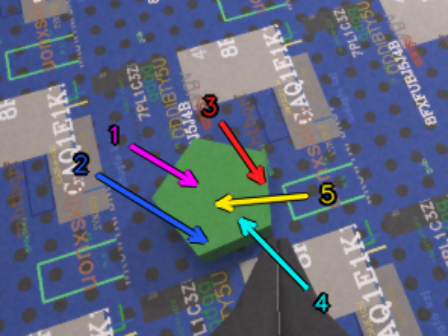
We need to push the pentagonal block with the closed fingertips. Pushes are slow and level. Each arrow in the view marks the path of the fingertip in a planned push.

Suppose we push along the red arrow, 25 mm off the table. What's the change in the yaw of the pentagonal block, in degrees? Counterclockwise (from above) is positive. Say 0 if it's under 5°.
-33
